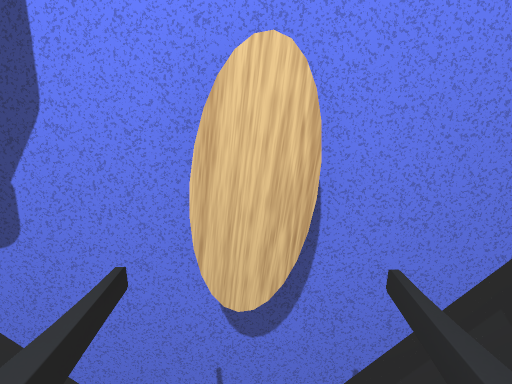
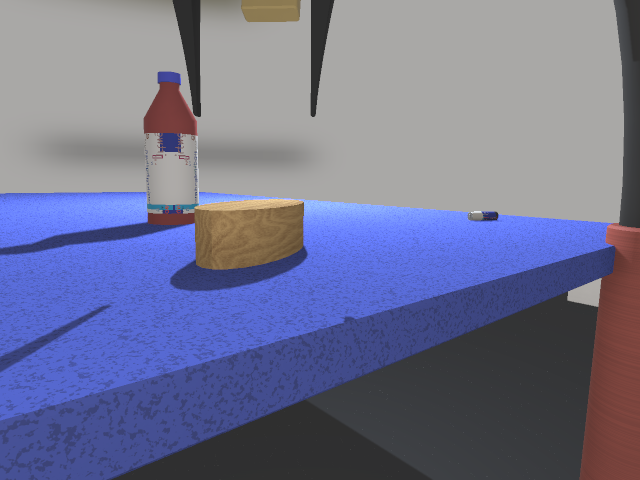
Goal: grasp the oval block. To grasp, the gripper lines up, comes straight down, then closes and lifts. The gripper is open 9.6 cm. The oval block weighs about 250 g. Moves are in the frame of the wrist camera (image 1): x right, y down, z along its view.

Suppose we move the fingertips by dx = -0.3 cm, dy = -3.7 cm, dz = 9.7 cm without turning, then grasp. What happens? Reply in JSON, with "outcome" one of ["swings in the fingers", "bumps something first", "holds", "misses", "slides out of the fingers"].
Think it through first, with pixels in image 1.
Open fingertips: (182, 183) and (322, 184)
Their height above the table: 1.2 cm
Way in: clear.
The fingers overlap it by 3.0 cm from their tips.
Width at the pads: 7.5 cm
Once gripped, the pads press on it head-on.
Weight: about 250 g
Center of mass: (254, 181), 0.4 cm horizontally from the middle of where it's gripped
The pads can hold that.
Answer: {"outcome": "holds"}

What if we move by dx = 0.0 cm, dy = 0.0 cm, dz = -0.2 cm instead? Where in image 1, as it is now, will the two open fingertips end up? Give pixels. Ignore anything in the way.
(125, 277) and (389, 280)

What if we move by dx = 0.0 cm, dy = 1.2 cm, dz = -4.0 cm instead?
(56, 372) and (459, 377)

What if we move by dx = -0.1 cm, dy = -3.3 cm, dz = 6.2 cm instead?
(170, 189) and (337, 190)
